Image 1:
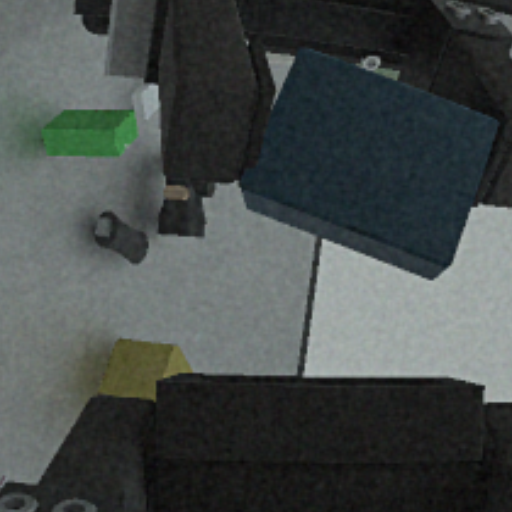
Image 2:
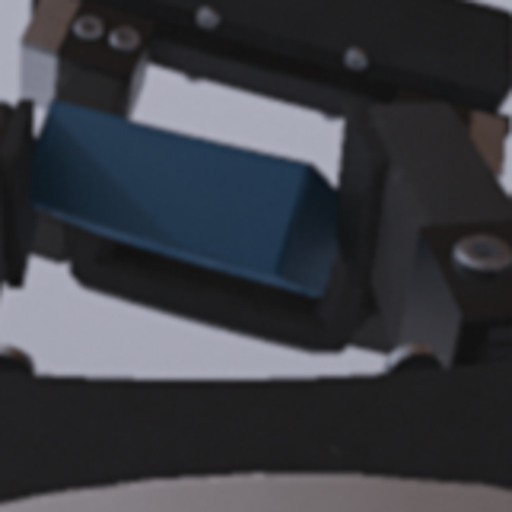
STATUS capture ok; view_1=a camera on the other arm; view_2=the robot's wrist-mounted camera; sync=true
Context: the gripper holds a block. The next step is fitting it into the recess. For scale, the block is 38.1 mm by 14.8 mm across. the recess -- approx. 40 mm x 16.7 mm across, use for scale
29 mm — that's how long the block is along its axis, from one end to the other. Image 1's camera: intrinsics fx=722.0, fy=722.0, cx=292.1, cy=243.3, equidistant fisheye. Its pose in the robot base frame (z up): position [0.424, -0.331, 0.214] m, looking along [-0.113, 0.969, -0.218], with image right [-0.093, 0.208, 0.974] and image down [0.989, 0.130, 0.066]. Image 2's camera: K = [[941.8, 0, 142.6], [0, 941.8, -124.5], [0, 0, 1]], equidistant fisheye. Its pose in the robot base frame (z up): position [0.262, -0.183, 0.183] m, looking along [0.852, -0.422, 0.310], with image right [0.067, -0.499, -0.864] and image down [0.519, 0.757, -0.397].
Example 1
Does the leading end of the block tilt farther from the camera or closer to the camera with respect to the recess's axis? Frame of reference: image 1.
closer

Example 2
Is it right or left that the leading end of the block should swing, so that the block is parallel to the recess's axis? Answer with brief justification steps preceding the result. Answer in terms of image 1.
Leading end at (341, 236)
20 mm back along its center line: (379, 137)
If it were straight, that would be at (341, 127)
The difference has a component of 38.3 px right
At about 5.49 px/mm, that's 38.3 / 5.49 = 7.0 mm
Its tail end leans asin(7.0 / 20) = 20° that way, so its leading end points left
Answer: right

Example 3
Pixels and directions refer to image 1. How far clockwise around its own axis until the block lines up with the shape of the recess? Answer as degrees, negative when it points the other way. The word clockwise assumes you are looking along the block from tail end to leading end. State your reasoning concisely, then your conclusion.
Across its leading end, its midline runs from (244, 199) to (437, 274)
Matched to the recess, that would run from (244, 199) to (437, 275)
So it's rolled about 1° clockwise
Answer: -1

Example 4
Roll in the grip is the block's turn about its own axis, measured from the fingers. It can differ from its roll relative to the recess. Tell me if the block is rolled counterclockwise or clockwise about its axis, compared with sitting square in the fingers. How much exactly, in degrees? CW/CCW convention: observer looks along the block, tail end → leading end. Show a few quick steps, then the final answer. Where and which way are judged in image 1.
Across its leading end, its midline runs from (244, 199) to (437, 274)
Square in the fingers, that would run from (247, 192) to (427, 278)
So it's rolled about 18° clockwise
Answer: 18° clockwise
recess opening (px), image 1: (318, 380)
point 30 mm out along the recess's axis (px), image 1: (321, 209)
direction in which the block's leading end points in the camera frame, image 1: [-0.37, 0.91, -0.19]
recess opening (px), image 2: (228, 245)
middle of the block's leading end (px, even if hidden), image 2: (220, 220)
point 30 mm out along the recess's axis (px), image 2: (245, 221)
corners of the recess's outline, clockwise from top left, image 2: (136, 171), (345, 230), (322, 317), (107, 256)
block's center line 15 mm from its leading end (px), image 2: (189, 203)
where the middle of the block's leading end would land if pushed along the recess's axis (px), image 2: (209, 240)
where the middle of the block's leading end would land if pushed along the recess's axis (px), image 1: (338, 381)

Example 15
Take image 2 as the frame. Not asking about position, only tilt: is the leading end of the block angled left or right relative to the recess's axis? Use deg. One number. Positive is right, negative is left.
21
